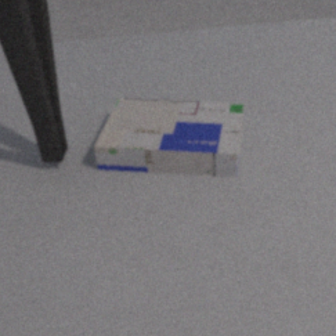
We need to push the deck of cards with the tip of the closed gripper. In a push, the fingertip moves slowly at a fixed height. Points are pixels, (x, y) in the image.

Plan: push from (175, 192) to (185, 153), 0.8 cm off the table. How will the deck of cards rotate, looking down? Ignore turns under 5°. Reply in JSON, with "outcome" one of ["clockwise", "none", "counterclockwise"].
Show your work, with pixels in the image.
In the image, it goes mostly up.
The center of mass is at (174, 135).
The push's line passes right of the center of mass.
Pushing up, right of the center of mass, turns it counterclockwise.
Answer: {"outcome": "counterclockwise"}
